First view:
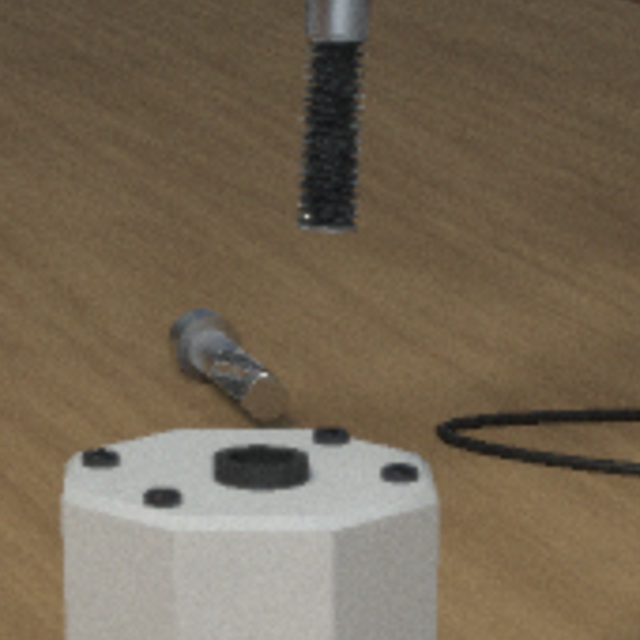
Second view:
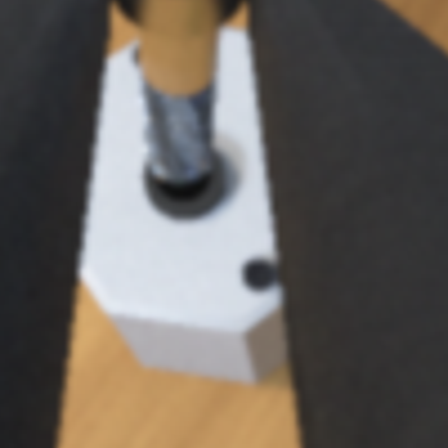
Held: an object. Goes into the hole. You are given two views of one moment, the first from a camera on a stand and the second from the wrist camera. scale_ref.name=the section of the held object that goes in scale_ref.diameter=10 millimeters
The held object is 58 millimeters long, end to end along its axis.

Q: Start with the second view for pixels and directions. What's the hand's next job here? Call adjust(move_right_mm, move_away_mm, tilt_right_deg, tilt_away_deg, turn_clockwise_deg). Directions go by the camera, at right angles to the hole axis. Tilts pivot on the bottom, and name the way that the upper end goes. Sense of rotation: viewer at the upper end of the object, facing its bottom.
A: adjust(-0.4, 10.6, -6, 1, 0)
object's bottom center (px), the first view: (326, 229)
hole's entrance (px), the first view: (261, 456)
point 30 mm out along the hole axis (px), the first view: (259, 264)
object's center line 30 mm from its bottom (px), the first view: (337, 25)
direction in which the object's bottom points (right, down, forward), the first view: [-0.08, 0.95, 0.30]
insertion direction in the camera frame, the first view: [-0.03, 0.92, 0.39]
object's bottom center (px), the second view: (179, 150)
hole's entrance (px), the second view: (183, 174)
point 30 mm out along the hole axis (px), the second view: (163, 105)
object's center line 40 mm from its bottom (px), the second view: (179, 12)
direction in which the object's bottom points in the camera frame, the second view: [0.00, 0.51, 0.86]
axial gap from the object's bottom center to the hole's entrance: 36.1 mm
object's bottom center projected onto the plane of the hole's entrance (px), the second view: (201, 229)
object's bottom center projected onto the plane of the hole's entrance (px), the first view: (326, 462)
